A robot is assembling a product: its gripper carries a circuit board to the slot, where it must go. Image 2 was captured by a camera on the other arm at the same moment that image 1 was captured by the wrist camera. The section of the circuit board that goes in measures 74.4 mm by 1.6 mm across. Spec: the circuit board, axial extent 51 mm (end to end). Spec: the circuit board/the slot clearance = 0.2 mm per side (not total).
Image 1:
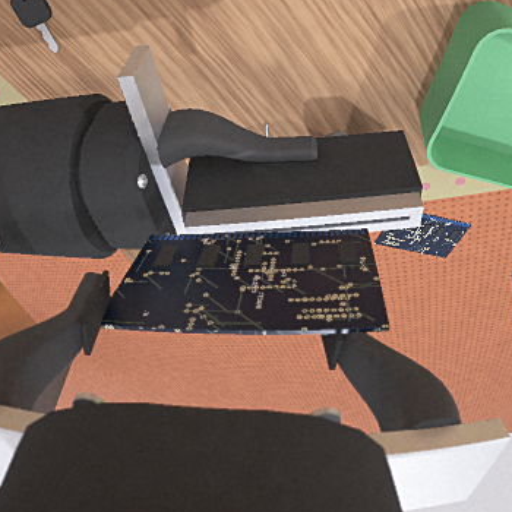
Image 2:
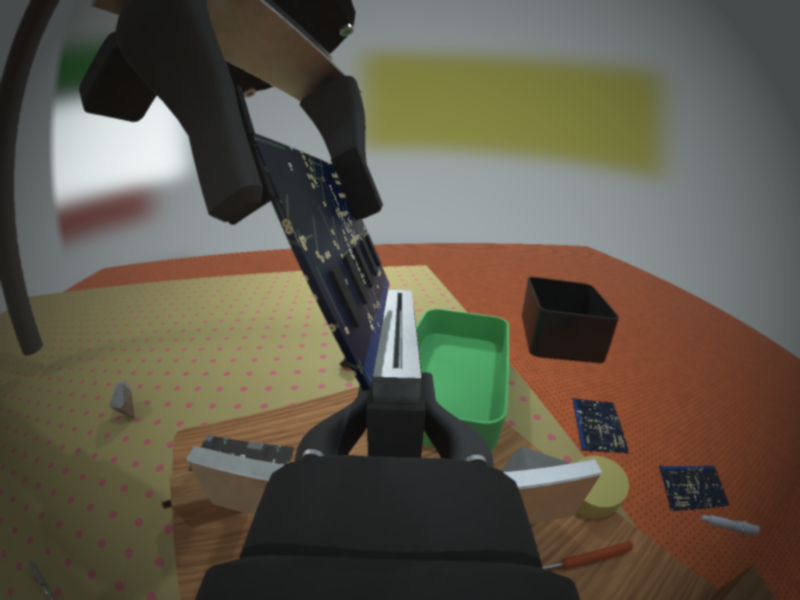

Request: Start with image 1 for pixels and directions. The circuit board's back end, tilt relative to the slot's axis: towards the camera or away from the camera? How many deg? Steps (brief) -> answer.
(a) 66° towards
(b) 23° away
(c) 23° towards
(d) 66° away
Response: If it were straight, the circuit board would be seen about 52° from end-on
It's seen about 29° from end-on
Its back end leans 52 - 29 = 23° towards the camera, so its leading end points away from the camera
=> c
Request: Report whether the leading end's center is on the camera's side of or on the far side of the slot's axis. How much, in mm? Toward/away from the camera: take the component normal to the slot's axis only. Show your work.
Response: Image 1: leading end at (256, 234), slot at (305, 228)
Image 2: leading end at (381, 318), slot at (399, 318)
Let g be the gap along the axis, d the offset away from image 1's camera, and s the offset to the right in image 1
s ≈ -16.7 mm
In image 1 it looks 0.8 mm out along the axis: 0.78 g + 0.63 d + 0.04 s = 0.8
In image 2 it looks -5.3 mm across the axis (right is positive): 1.0 d + 0.06 s = -5.3
Solving: g = 5.4 mm, d = -4.3 mm
=> Camera's side, 4.3 mm
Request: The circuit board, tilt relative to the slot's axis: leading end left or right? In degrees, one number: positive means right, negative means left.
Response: 4
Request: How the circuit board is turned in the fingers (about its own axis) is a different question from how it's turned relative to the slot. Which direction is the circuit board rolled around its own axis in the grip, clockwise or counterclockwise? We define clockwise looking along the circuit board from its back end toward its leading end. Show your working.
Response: Across its leading end, its midline runs from (155, 236) to (363, 230)
Square in the fingers, that would run from (153, 220) to (361, 246)
So it's rolled about 10° counterclockwise
=> Counterclockwise
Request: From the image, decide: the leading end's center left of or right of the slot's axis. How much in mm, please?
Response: Left, 16.7 mm
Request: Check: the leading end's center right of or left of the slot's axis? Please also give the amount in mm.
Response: Left, 16.7 mm
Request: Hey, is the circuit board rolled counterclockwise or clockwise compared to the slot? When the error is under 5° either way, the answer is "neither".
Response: neither
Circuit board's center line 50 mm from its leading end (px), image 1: (234, 330)
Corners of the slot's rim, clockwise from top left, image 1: (203, 234), (406, 216), (405, 220), (204, 237)
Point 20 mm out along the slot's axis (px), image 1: (308, 276)
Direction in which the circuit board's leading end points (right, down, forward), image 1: [0.17, -0.36, 0.92]
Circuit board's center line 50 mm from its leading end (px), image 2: (311, 159)
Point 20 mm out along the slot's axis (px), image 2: (401, 261)
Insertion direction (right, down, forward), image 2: [-0.03, 0.96, 0.26]
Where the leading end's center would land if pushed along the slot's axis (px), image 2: (381, 335)
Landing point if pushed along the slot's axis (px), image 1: (256, 222)
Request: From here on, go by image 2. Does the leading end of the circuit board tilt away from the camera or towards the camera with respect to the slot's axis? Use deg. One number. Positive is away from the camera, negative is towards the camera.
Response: 2
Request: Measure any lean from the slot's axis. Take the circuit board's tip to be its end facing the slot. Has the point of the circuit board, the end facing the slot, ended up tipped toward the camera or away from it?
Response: Away from it
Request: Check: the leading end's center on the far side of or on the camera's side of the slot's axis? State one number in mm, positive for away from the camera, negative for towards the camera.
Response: -16.3
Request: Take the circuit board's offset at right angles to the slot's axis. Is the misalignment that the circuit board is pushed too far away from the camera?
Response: No
